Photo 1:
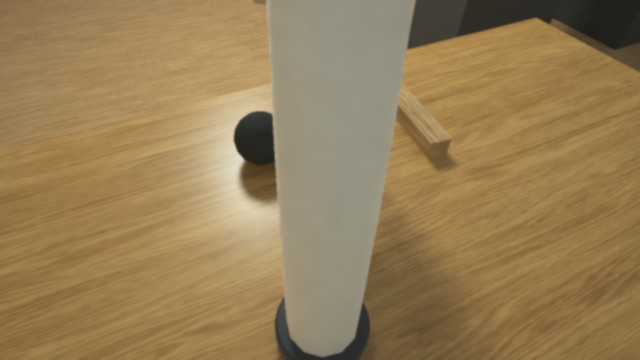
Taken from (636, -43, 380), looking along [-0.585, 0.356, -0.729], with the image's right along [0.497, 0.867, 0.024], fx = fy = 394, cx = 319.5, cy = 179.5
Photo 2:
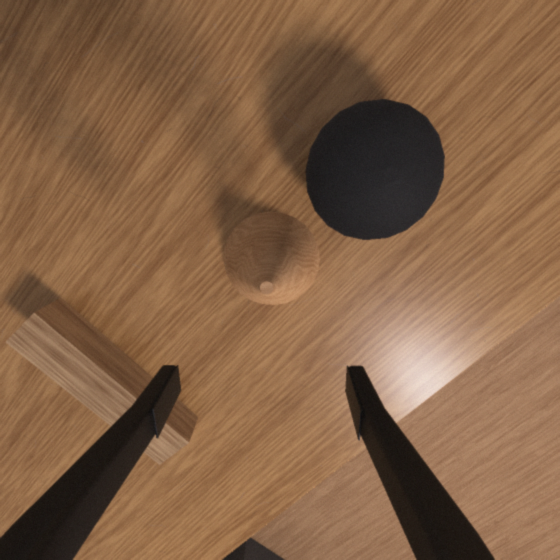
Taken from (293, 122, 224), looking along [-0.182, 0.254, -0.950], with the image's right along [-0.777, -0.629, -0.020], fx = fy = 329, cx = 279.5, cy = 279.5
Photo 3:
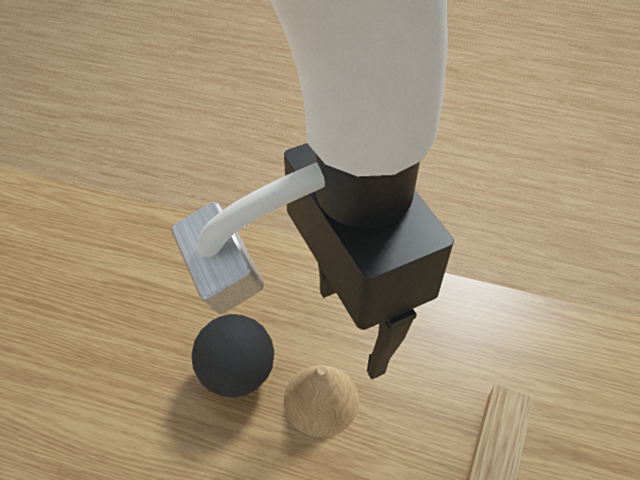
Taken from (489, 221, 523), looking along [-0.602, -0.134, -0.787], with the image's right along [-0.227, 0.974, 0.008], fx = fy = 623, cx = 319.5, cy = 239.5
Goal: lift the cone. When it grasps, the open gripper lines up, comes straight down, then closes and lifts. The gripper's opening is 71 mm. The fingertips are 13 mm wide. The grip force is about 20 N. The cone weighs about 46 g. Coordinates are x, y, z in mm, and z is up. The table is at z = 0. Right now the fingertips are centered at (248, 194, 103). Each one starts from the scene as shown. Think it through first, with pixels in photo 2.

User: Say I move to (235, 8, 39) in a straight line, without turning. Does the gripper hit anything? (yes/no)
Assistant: Path of the gripper's tip: (262, 378) to (531, 57)
Height above the table: 103 mm to 39 mm
After 114 mm, a finger hits the ball at (348, 172).
Answer: yes

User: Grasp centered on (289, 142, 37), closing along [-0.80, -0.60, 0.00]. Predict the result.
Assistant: Open fingertips: (206, 202) and (333, 208)
Their height above the table: 37 mm
Way in: a finger hits the ball at (357, 203).
Answer: A finger hits the ball on the way in.
